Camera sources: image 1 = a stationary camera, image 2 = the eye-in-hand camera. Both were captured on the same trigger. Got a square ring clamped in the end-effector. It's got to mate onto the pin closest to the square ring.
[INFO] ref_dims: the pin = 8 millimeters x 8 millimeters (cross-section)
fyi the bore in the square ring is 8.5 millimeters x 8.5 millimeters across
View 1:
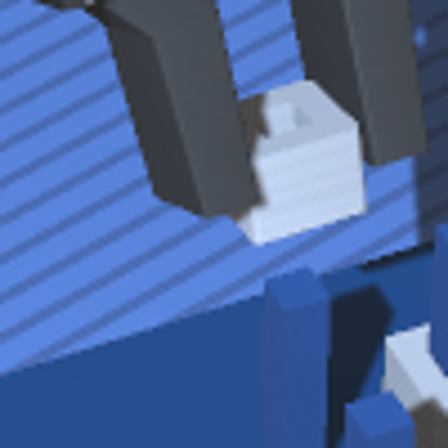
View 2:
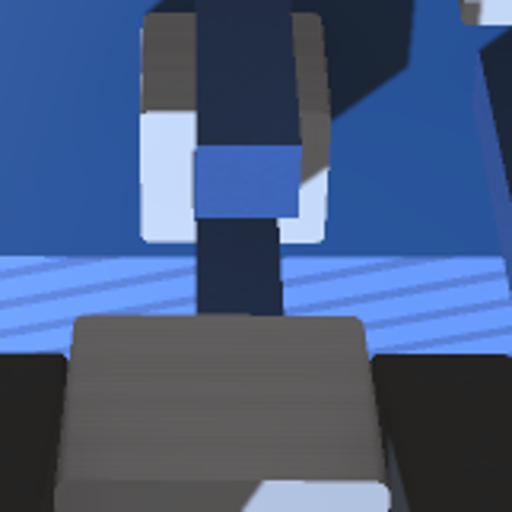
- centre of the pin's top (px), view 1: (296, 288)
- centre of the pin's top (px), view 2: (248, 182)
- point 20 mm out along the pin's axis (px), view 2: (257, 409)
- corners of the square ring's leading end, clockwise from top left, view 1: (207, 195), (317, 161), (368, 212), (256, 247)

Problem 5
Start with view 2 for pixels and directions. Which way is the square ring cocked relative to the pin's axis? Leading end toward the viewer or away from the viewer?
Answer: away

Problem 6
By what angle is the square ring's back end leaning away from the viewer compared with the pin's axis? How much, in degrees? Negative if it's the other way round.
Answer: -14
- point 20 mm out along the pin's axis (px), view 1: (298, 196)
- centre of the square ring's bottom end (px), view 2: (217, 430)
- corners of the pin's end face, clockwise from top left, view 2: (196, 145), (301, 145), (298, 217), (196, 217)
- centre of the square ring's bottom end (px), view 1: (287, 203)

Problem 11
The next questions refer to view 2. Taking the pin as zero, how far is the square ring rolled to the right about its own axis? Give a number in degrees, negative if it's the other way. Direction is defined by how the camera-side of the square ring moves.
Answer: 0

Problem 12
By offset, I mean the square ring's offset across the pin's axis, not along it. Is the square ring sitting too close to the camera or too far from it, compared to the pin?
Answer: Too far

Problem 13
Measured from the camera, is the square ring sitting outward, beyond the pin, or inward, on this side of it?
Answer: Outward

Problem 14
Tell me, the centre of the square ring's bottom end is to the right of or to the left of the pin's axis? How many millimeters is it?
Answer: left, 3 mm

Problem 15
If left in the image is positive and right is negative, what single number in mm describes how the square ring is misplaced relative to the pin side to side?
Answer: +3 mm
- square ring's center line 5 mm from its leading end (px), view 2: (218, 485)
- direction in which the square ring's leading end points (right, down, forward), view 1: [0.12, 0.81, 0.57]
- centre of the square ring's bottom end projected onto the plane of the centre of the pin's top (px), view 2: (213, 195)
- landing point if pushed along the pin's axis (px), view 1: (285, 299)
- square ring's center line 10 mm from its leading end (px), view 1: (281, 147)

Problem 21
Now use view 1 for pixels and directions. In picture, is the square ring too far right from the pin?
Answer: No

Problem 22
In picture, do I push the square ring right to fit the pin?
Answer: Yes
